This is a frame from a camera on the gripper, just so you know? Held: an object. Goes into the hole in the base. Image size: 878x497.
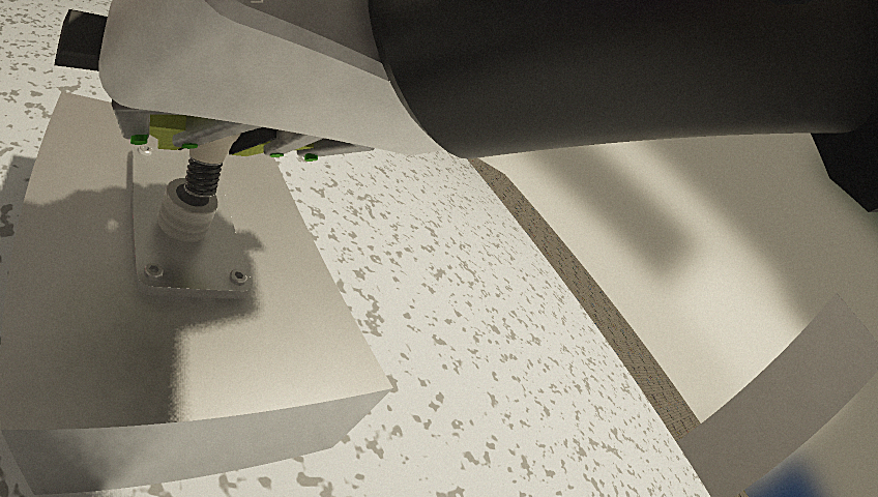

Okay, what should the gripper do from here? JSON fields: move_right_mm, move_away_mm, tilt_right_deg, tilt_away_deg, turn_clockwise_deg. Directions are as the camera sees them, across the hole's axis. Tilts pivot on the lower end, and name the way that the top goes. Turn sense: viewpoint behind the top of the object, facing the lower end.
{"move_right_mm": -1.8, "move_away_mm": 3.1, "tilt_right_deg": 10, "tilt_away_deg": -9, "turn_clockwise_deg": 0}
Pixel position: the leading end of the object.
[199, 190]
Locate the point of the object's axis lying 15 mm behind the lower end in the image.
[208, 147]
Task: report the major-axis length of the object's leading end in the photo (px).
33 px
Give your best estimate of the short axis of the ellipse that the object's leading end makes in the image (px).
14 px
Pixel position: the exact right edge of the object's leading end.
[215, 193]
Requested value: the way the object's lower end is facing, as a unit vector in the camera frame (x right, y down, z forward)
[-0.39, 0.85, 0.36]
